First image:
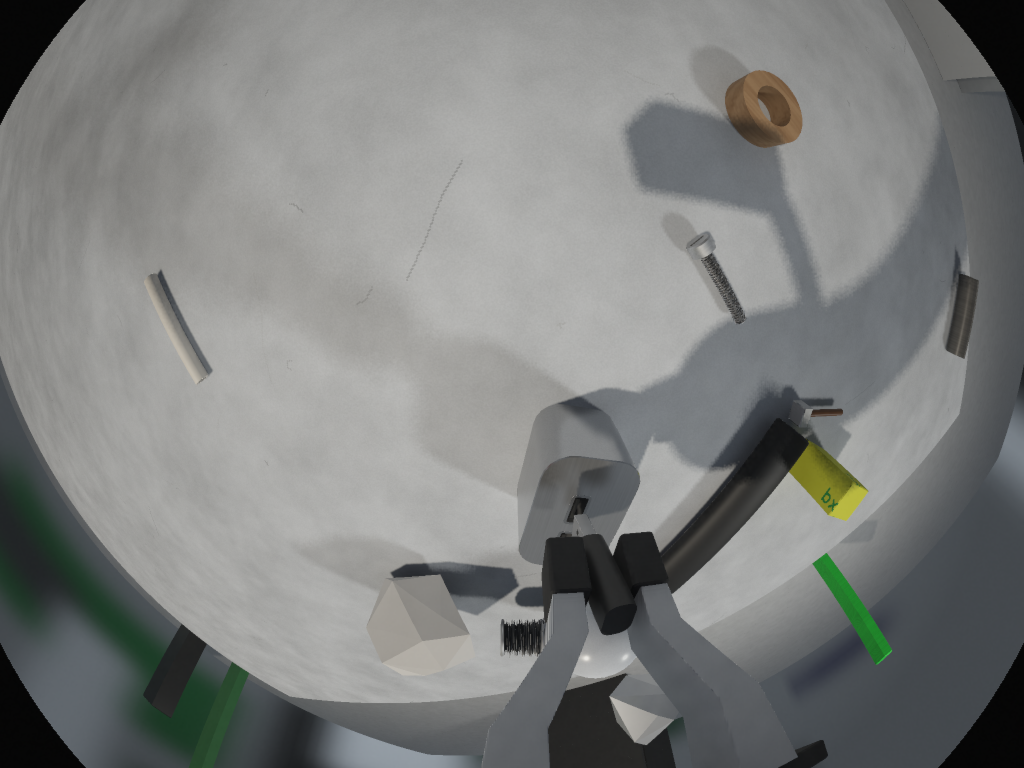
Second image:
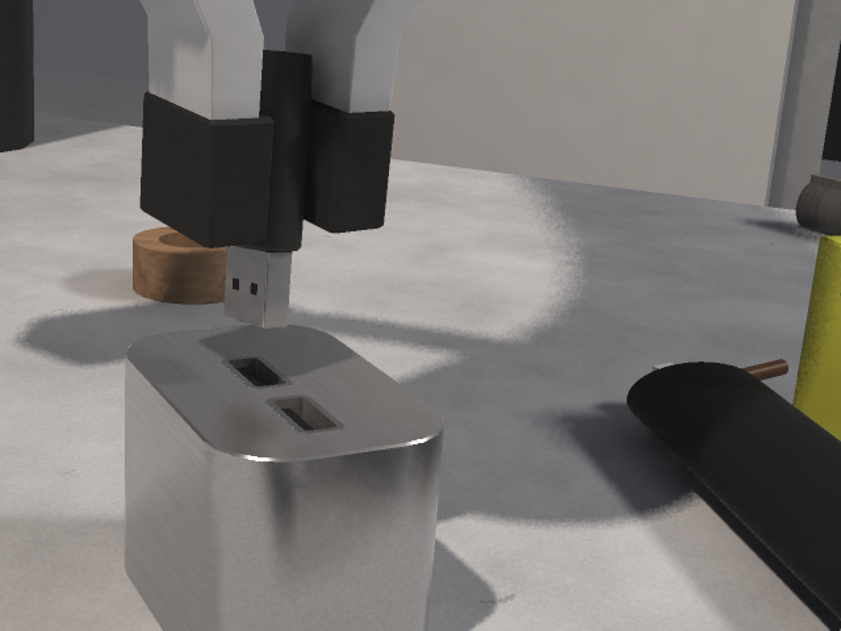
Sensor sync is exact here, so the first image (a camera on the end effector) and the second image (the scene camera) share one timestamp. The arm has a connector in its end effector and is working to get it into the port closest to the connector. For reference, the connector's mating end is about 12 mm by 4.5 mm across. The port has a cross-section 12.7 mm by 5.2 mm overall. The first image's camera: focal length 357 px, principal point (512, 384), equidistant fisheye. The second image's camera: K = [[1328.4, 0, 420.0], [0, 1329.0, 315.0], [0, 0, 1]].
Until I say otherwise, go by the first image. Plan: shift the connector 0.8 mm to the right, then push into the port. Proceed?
No. Swing the connector's tail end 8 deg to the left and 5 deg away from the viewer, pivoting on its tip. Twist it 10 deg clockwise, as seen from its tail end. Then make that move, and guide it straight in.
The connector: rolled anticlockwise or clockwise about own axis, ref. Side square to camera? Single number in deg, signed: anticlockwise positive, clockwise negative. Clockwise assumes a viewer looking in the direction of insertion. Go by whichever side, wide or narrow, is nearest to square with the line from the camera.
-23
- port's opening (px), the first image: (577, 510)
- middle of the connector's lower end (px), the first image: (578, 527)
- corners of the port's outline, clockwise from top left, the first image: (575, 497), (589, 498), (578, 523), (565, 521)
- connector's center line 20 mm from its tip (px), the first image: (595, 566)
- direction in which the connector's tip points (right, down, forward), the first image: [-0.11, -0.28, 0.95]
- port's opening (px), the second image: (256, 372)
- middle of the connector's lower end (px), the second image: (254, 322)
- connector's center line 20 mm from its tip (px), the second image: (262, 194)
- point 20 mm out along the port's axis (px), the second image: (260, 250)
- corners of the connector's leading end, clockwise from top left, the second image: (222, 316), (246, 315), (288, 328), (263, 329)
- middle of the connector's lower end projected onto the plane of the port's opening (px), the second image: (253, 373)
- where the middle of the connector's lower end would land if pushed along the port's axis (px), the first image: (575, 511)
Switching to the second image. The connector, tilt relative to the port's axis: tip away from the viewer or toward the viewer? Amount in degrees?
9 deg toward
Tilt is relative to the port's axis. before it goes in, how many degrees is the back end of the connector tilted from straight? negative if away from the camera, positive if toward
-9°
